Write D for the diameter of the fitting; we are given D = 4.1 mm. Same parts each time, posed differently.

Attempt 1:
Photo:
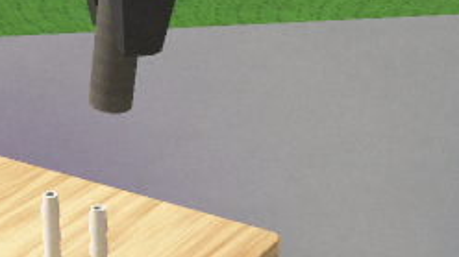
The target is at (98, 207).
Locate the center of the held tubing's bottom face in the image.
(110, 105)
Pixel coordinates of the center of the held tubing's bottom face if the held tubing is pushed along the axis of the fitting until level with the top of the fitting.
(111, 208)
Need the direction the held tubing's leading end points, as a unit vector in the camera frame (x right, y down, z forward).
[-0.21, 0.86, 0.46]
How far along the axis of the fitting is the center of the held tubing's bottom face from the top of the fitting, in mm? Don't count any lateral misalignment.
23.9 mm

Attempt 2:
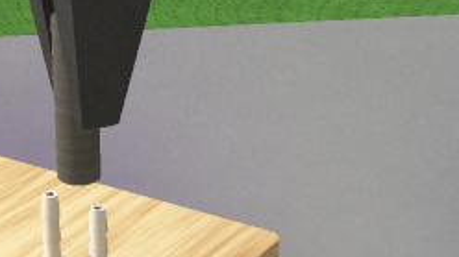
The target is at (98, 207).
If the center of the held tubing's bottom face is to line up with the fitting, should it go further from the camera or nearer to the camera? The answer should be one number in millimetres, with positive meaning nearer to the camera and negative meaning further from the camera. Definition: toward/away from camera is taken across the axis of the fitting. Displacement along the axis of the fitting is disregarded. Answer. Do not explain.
-3.9
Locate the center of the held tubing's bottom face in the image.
(79, 177)
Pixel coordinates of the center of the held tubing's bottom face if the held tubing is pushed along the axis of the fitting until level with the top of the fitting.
(80, 216)
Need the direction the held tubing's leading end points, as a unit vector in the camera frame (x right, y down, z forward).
[-0.10, 0.88, 0.46]
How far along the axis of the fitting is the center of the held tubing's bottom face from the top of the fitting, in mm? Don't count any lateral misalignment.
9.1 mm

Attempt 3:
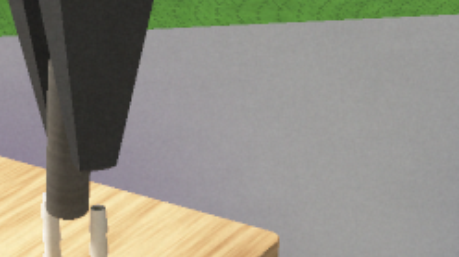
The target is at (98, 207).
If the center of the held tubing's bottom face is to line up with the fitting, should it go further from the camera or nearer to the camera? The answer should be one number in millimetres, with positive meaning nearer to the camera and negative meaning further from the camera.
-1.8
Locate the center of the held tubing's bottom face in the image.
(67, 208)
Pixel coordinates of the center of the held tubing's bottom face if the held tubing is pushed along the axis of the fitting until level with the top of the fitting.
(67, 212)
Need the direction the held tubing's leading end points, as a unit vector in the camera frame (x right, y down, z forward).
[-0.18, 0.80, 0.57]
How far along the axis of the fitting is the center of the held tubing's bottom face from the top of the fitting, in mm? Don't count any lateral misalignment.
0.8 mm

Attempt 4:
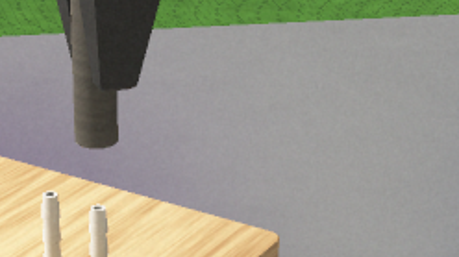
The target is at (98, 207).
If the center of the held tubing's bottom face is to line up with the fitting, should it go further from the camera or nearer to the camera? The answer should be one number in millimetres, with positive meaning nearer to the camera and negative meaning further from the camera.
0.0
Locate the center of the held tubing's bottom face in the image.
(96, 141)
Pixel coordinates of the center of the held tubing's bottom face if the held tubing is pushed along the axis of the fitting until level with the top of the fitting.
(98, 207)
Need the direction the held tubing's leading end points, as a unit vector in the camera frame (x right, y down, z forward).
[-0.10, 0.88, 0.46]
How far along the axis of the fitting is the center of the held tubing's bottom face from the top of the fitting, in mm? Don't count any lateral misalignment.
15.6 mm

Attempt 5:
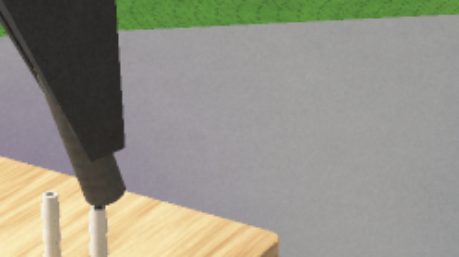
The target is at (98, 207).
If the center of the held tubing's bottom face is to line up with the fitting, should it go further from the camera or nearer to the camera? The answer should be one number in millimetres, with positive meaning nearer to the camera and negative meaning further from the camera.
0.7
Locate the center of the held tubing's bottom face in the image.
(105, 194)
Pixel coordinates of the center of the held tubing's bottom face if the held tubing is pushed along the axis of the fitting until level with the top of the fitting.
(105, 206)
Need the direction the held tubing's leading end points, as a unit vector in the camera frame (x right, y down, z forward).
[0.12, 0.74, 0.66]
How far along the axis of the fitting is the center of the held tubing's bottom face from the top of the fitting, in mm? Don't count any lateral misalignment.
2.9 mm

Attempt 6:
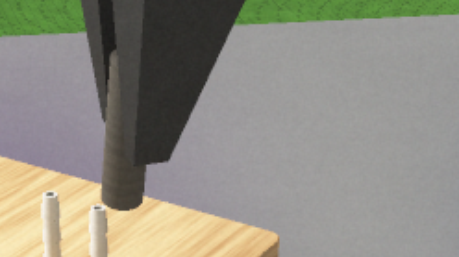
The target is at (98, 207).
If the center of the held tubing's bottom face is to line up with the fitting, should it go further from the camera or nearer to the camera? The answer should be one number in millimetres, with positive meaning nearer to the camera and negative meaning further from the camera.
-1.3
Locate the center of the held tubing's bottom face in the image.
(121, 199)
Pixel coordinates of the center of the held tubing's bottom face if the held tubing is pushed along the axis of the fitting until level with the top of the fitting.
(122, 210)
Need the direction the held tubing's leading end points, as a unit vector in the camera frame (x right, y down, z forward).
[-0.21, 0.78, 0.59]
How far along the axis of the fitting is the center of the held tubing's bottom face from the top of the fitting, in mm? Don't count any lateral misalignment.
2.6 mm

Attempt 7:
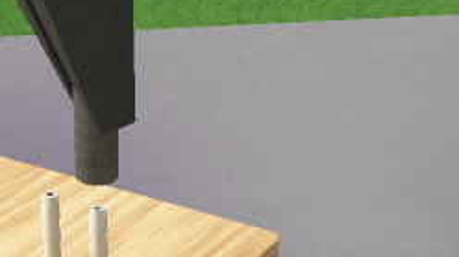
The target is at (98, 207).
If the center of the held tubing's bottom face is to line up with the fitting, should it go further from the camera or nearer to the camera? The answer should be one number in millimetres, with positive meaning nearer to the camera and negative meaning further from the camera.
-1.8
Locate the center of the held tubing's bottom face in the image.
(96, 177)
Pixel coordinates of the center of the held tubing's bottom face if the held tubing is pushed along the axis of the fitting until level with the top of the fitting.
(97, 211)
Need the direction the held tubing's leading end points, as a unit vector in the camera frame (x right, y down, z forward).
[-0.11, 0.87, 0.48]
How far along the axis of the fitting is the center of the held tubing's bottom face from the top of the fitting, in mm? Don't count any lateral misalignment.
8.1 mm

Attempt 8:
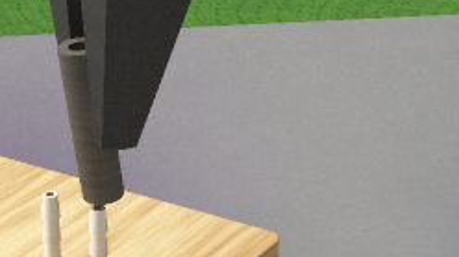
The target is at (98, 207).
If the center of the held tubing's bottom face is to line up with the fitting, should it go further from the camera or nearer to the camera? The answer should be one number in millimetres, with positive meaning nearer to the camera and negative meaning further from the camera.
1.2
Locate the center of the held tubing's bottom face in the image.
(103, 195)
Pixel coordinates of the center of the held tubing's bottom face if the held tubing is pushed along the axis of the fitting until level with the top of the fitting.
(103, 205)
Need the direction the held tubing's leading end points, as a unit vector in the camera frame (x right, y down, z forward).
[0.00, 0.84, 0.55]
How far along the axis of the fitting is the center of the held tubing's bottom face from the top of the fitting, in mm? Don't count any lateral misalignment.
2.3 mm
